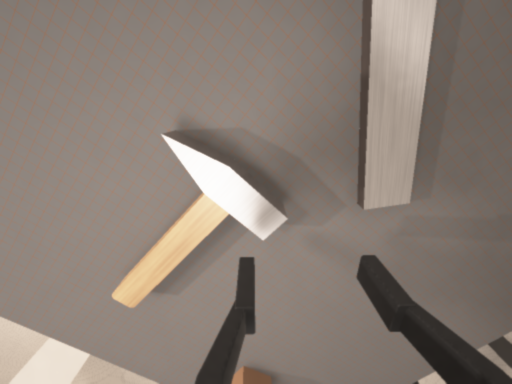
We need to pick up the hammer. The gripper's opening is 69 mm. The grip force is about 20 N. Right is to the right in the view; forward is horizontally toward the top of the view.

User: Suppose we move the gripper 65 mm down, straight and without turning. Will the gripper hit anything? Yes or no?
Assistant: Yes
